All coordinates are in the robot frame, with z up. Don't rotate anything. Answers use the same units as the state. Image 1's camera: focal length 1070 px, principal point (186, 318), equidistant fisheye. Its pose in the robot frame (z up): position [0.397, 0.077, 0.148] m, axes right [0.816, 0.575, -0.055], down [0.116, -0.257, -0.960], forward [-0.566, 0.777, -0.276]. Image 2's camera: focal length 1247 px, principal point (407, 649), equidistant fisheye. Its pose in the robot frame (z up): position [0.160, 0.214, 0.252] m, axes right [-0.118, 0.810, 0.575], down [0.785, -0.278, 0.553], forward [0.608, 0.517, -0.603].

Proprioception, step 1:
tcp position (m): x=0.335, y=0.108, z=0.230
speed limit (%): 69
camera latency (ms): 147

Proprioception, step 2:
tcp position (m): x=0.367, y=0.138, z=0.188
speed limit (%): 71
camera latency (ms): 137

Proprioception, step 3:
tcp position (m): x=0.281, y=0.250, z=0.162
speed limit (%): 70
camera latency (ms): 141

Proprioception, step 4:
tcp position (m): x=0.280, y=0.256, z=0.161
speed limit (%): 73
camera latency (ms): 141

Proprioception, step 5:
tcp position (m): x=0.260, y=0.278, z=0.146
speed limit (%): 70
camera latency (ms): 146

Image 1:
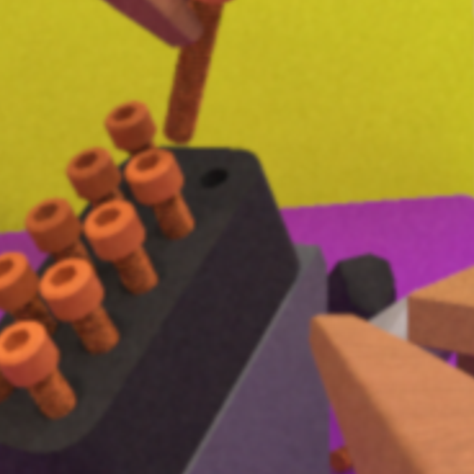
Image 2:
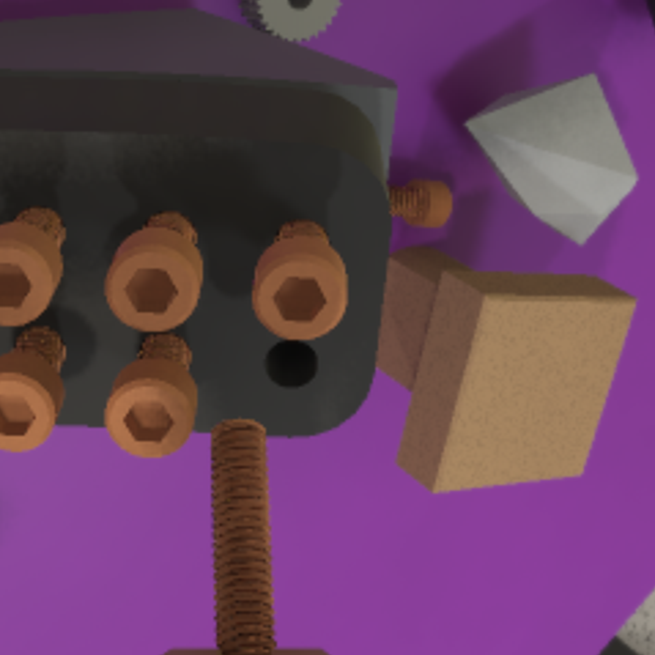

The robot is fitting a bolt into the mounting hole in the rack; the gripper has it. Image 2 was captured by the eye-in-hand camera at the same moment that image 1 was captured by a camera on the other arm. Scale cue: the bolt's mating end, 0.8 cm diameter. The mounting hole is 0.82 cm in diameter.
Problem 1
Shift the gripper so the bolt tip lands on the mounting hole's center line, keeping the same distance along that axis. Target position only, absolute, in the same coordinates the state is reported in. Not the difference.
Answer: x=0.259, y=0.284, z=0.150
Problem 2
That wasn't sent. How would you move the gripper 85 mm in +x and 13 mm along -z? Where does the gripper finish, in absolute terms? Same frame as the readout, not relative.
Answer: x=0.345, y=0.278, z=0.133
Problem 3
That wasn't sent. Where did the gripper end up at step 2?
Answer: x=0.367, y=0.138, z=0.188
